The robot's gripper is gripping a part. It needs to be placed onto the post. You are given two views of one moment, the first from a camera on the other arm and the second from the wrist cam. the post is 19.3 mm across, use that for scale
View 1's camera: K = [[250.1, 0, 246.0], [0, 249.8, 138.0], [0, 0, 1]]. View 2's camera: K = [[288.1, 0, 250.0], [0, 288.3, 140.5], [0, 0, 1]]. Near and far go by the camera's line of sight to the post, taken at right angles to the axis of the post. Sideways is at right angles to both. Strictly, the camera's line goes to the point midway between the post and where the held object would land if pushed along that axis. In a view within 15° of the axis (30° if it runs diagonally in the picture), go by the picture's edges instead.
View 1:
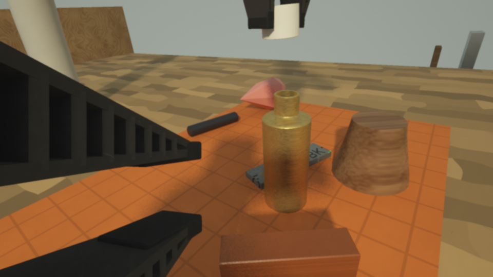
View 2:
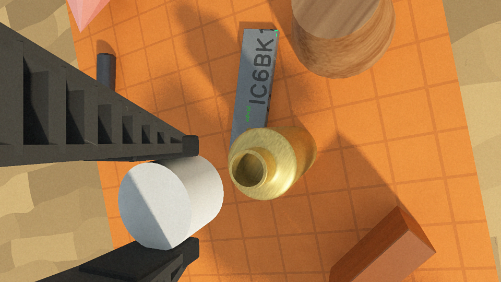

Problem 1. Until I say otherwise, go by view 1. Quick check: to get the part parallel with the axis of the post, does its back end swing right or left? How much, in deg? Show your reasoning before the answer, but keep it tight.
Leading end at (280, 36)
10 mm back along its center line: (280, 21)
If it were straight, that would be at (280, 21)
The difference has a component of 0.5 px left
At about 1.49 px/mm, that's 0.5 / 1.49 = 0.3 mm
Its back end leans asin(0.3 / 10) = 2° that way, so its leading end points right
Answer: Right, 2°
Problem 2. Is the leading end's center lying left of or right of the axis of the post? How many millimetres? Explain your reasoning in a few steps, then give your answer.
Leading end at (280, 36), post at (286, 93)
Gap along the axis ≈ 39.7 mm
Pushed straight on, it lands at (280, 92)
Its miss has a component of 6.4 px left
Scale that way ≈ 1.33 px/mm
Offset = 6.4 / 1.33 = 4.8 mm
Answer: Left, 4.8 mm
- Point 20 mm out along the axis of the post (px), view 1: (287, 66)
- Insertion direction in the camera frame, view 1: [0.06, 0.89, 0.45]
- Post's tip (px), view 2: (247, 170)
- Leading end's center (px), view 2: (190, 189)
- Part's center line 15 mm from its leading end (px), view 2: (163, 202)
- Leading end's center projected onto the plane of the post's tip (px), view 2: (235, 171)
